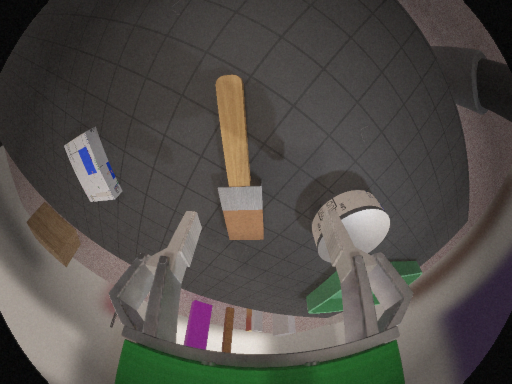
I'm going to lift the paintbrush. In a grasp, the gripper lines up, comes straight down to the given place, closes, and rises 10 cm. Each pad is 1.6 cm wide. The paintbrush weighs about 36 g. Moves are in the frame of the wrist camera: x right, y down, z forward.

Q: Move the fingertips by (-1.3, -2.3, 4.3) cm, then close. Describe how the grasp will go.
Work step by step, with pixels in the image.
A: Open fingertips: (200, 189) and (292, 188)
Their height above the table: 0.4 cm
Way in: clear.
The fingers overlap it by 0.9 cm from their tips.
Width at the pads: 3.7 cm
Once gripped, the pads press on it head-on.
Weight: about 36 g
Center of mass: (240, 185), 0.3 cm horizontally from the middle of where it's gripped
The pads can hold that.
Answer: It's held firmly, and lifts cleanly.
